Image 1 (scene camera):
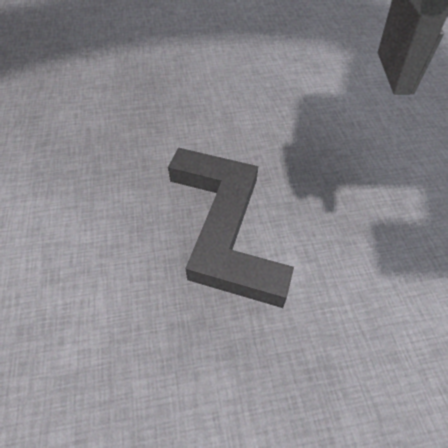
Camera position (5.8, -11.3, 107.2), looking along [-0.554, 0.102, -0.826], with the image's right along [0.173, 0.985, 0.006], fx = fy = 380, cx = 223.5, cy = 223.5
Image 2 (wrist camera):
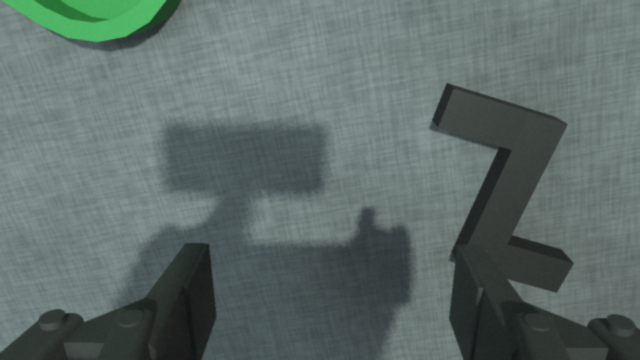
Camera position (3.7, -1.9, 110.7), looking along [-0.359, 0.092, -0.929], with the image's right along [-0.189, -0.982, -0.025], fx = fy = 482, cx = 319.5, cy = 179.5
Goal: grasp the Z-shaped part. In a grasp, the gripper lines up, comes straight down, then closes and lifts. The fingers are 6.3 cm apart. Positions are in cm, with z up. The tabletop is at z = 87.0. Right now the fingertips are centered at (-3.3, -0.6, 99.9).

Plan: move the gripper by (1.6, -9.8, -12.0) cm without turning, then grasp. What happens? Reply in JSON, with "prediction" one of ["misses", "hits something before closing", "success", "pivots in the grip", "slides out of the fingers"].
{"prediction": "hits something before closing"}
